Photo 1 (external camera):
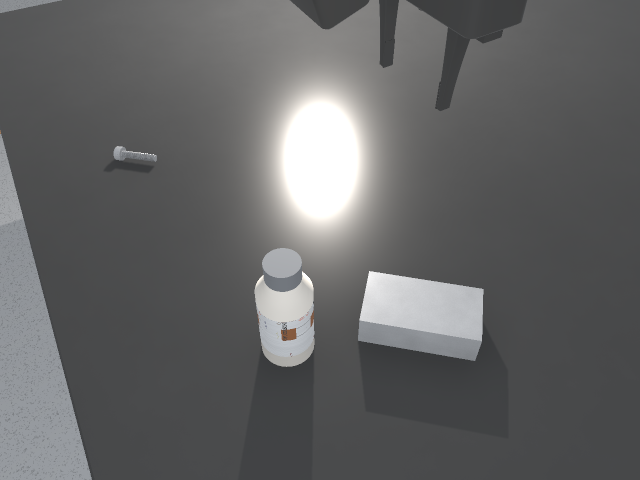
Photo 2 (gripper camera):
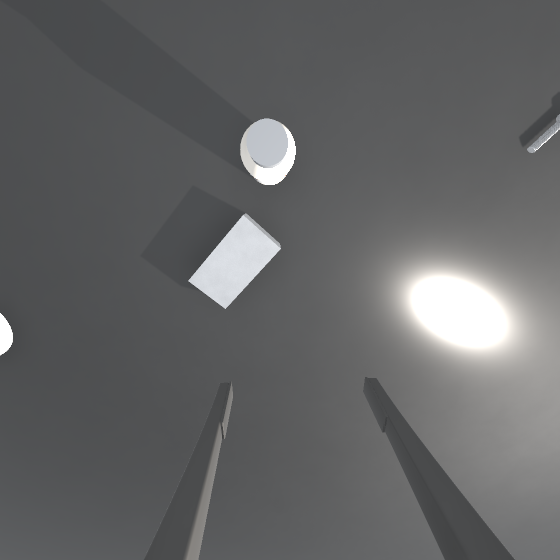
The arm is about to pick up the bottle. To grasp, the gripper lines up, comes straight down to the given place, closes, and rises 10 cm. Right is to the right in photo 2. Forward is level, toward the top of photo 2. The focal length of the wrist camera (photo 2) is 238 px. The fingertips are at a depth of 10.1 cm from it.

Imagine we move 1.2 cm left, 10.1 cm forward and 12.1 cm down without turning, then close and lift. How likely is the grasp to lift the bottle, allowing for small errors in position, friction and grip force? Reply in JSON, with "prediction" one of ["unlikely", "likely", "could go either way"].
{"prediction": "could go either way"}

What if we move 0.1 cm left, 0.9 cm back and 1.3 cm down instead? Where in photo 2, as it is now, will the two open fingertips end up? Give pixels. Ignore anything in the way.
(236, 381) and (350, 378)

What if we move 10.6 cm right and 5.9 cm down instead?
(405, 317) and (486, 315)
